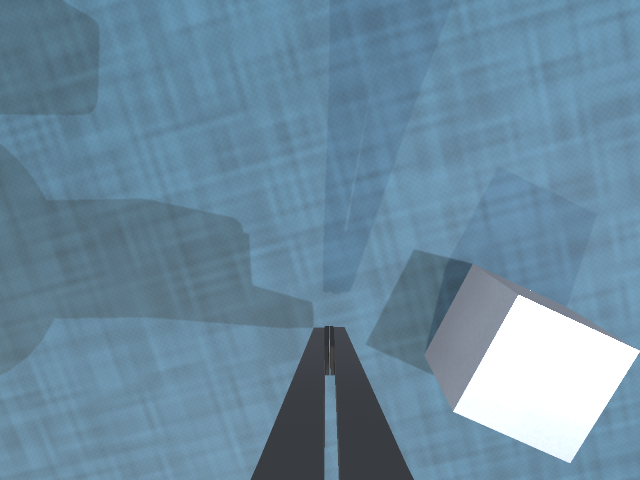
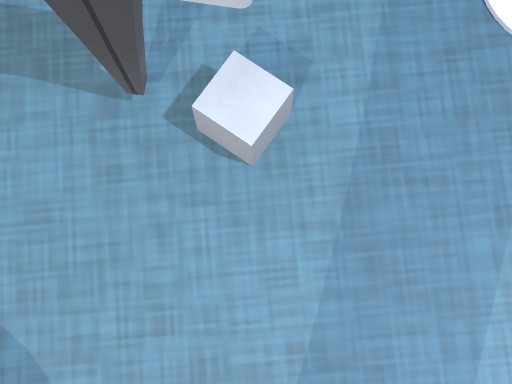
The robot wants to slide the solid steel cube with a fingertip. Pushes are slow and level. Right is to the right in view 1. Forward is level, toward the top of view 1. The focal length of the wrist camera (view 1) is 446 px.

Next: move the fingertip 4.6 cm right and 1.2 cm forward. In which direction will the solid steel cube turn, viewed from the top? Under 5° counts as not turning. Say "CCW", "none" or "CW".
CW

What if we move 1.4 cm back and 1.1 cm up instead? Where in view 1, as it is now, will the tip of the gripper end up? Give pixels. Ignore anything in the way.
(329, 404)

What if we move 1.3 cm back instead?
(329, 381)

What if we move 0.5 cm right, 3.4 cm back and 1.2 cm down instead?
(342, 426)
